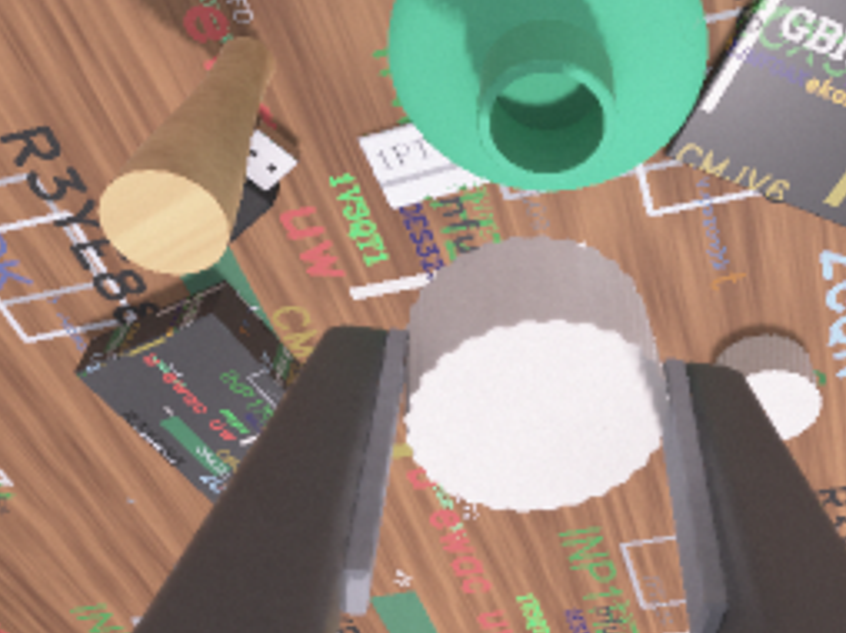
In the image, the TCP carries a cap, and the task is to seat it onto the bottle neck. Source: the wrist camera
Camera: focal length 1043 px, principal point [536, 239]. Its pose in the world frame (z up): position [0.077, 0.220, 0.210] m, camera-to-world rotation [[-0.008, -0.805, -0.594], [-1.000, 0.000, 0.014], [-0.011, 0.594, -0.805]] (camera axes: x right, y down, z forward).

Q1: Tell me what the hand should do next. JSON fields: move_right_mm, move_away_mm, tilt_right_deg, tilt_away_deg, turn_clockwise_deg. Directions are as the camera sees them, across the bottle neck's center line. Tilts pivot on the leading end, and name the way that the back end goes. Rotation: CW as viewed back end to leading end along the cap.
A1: {"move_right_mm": 2.1, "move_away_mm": -1.4, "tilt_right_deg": -6, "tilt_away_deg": 1, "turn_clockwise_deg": 0}
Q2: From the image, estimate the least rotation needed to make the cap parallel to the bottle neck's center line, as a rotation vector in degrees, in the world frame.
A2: [-6, -1, 0]
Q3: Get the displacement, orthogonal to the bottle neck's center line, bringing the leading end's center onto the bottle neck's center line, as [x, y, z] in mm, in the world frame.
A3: [1.3, -2.1, 0.0]
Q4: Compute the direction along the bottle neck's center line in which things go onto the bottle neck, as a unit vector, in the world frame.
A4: [0.00, 0.00, -1.00]
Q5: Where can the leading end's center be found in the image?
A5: [526, 334]
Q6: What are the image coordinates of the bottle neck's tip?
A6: [547, 124]
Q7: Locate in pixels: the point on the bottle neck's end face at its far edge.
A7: [545, 181]
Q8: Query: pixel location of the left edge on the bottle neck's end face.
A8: [479, 123]
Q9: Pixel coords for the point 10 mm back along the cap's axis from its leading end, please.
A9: [535, 396]
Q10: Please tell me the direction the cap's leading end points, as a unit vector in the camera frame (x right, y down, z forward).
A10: [-0.10, -0.58, 0.81]
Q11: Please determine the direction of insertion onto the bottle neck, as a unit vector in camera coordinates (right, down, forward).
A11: [0.01, -0.59, 0.80]
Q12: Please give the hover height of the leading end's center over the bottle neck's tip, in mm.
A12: 44
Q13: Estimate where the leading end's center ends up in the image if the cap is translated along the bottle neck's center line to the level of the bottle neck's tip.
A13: [532, 132]
